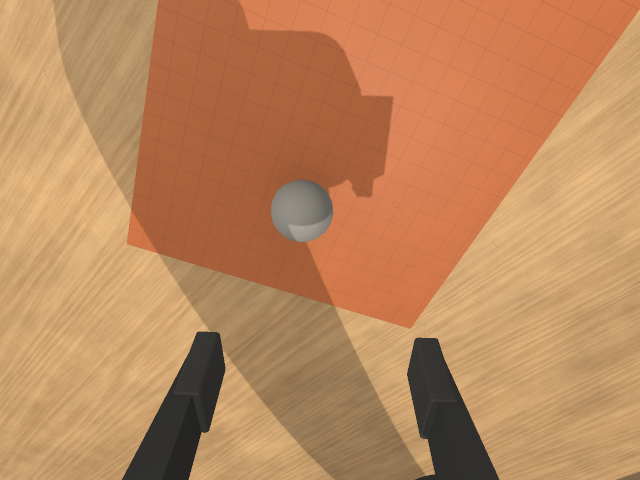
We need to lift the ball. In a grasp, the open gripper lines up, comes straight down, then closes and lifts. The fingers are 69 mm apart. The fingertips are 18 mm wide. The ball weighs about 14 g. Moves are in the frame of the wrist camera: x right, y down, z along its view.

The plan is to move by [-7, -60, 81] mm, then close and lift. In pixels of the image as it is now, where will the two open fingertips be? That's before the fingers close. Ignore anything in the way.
[245, 207] and [364, 211]

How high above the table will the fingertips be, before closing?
14 mm

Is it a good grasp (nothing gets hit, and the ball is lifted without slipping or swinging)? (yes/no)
yes
